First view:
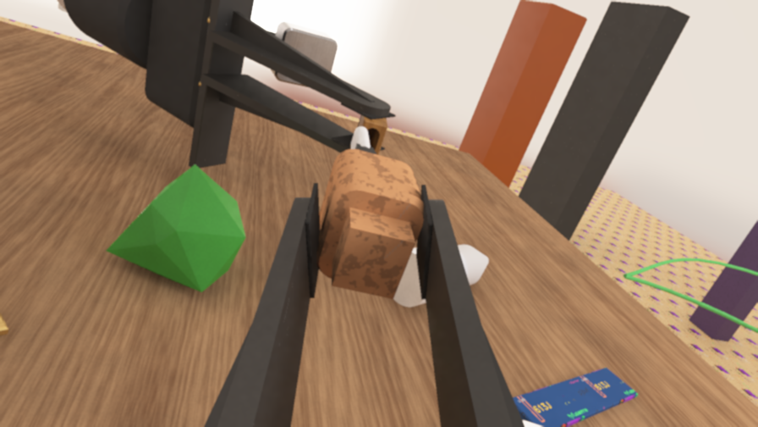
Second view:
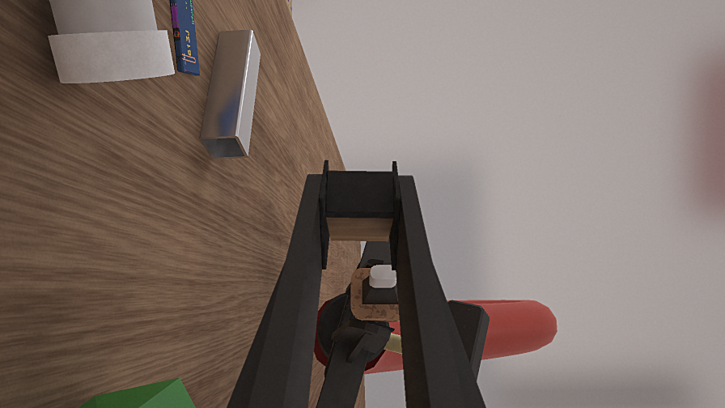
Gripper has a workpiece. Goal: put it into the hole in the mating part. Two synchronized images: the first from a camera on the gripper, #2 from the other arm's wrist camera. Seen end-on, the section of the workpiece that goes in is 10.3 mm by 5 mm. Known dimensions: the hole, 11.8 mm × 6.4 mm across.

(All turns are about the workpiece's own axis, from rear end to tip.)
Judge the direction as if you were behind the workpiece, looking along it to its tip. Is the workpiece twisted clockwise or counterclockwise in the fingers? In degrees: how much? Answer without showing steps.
Clockwise, 16.2°
